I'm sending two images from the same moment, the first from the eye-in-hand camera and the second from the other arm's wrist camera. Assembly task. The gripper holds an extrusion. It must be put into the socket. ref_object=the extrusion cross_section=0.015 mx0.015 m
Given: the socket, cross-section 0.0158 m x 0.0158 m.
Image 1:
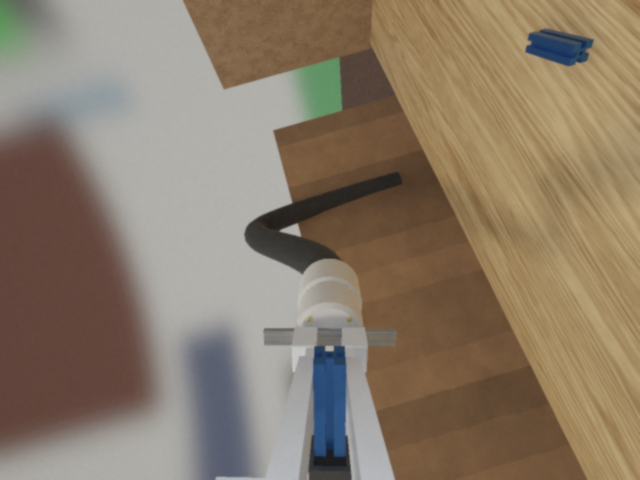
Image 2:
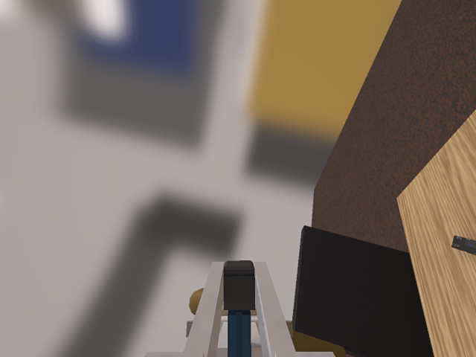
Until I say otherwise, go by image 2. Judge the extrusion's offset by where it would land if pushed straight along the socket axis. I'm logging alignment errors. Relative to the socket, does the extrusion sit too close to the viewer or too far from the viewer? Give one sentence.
It sits too close to the viewer.

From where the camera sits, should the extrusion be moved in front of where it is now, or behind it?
behind

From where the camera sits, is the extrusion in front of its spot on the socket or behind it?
in front
